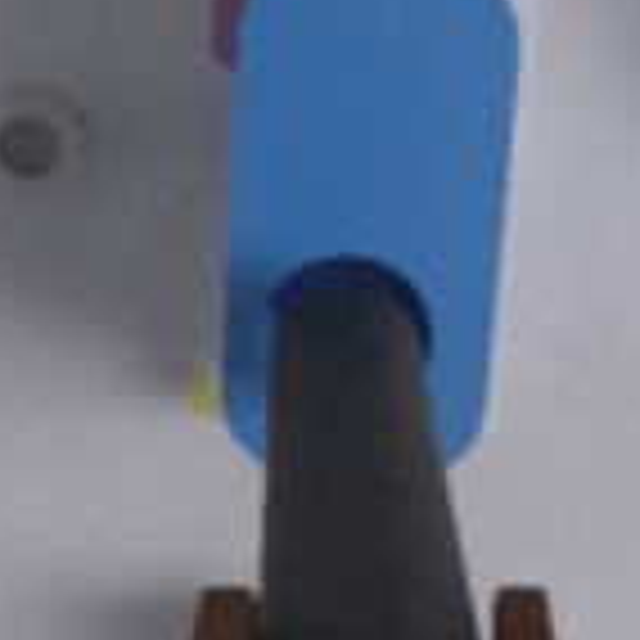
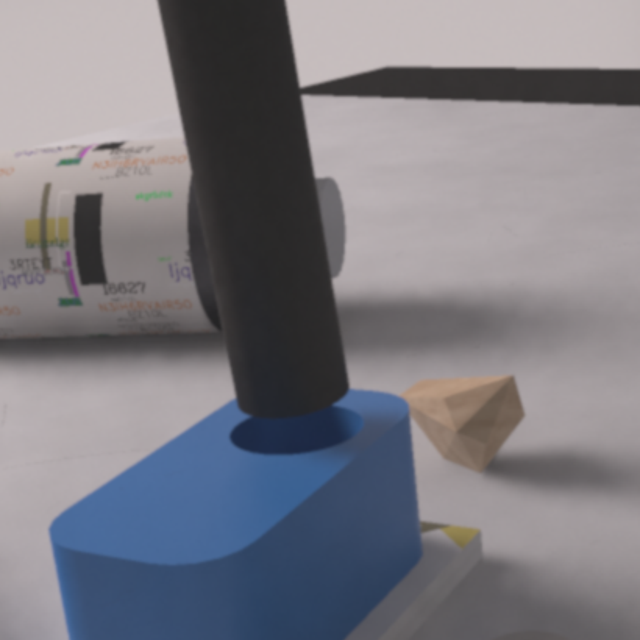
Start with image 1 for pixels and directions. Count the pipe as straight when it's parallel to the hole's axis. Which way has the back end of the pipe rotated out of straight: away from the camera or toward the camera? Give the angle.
Toward the camera, 4°
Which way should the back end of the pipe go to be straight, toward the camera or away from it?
Away from the camera, by 4°.
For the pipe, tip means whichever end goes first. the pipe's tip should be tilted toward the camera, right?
yes
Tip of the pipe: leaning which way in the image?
Left
